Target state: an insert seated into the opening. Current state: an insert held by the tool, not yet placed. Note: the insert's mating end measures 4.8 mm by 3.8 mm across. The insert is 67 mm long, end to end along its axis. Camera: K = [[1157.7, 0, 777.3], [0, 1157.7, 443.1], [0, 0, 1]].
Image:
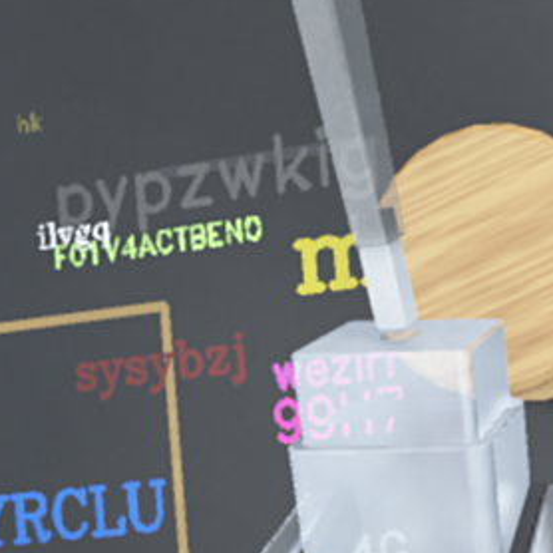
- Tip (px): (400, 323)

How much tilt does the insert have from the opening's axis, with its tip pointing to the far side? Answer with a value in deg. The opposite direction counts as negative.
2.3

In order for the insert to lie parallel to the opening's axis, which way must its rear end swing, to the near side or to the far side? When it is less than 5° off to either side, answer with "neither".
neither
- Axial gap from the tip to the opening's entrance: 2.1 mm
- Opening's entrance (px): (403, 335)

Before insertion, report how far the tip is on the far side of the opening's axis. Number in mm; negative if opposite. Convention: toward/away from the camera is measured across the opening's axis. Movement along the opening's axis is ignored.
-4.1

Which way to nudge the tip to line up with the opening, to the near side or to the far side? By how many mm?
Far side, 4.1 mm

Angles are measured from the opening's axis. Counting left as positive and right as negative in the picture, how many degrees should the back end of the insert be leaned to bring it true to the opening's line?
-6.1°

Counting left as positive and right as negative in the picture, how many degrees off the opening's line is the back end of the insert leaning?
6.1°

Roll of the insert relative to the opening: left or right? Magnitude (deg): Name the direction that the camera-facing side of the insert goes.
Left, 2.0°
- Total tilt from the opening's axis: 6.5°
